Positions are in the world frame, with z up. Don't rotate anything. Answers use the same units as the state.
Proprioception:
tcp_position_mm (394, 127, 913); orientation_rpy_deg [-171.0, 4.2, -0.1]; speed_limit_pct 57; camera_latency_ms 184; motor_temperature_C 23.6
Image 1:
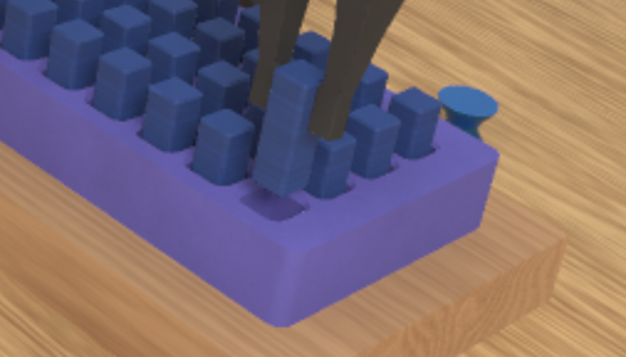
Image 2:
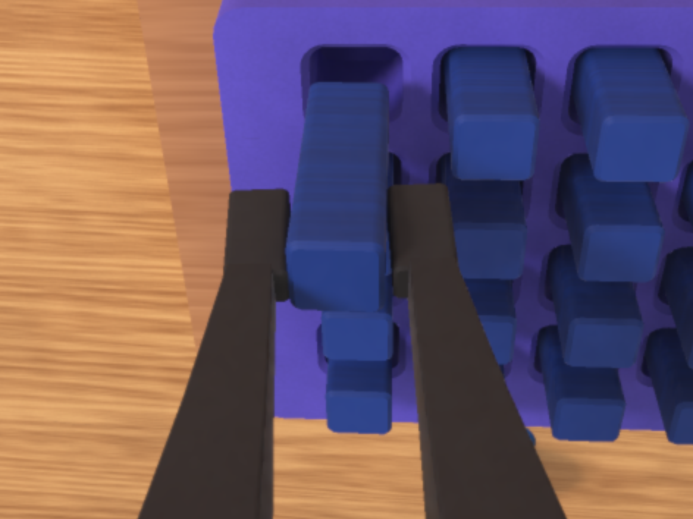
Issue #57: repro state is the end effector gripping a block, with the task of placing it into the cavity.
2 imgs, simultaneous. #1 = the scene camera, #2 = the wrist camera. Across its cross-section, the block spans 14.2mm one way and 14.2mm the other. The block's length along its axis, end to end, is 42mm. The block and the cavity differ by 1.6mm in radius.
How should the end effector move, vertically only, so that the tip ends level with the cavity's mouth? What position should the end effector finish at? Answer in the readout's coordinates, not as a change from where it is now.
(394, 127, 906)

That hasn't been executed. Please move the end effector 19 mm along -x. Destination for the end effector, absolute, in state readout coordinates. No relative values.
(375, 127, 913)

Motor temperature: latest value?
23.6 C
